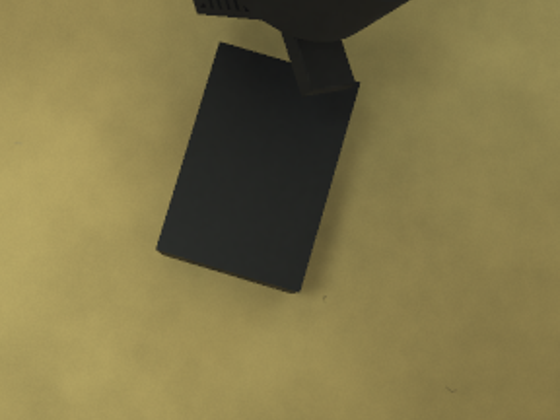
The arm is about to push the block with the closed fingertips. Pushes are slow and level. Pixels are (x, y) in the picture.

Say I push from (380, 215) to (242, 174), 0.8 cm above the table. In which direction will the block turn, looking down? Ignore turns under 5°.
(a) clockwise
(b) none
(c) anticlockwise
b
